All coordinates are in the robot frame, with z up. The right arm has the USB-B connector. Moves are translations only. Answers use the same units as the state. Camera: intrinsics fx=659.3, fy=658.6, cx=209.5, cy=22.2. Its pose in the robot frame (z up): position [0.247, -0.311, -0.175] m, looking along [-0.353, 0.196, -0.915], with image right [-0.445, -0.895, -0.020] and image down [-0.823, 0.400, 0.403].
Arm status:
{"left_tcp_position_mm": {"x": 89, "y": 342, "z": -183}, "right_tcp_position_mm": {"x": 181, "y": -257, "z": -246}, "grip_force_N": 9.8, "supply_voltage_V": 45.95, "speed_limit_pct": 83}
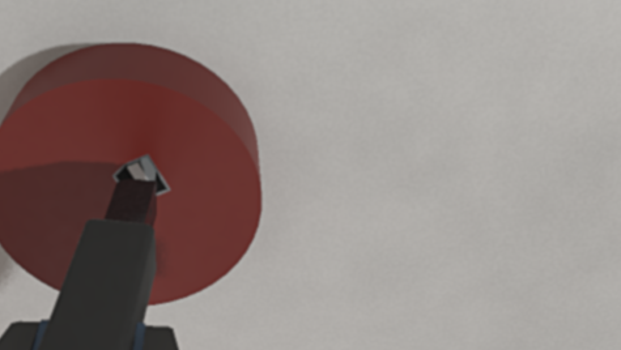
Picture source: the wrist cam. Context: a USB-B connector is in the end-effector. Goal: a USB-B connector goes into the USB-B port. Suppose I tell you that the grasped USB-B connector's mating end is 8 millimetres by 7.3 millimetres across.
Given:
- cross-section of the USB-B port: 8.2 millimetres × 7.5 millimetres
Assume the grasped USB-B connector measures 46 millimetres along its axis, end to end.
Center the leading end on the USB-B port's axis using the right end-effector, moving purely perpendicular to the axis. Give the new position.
{"x": 181, "y": -257, "z": -246}
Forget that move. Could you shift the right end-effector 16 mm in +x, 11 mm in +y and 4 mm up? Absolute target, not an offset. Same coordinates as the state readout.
{"x": 197, "y": -246, "z": -242}
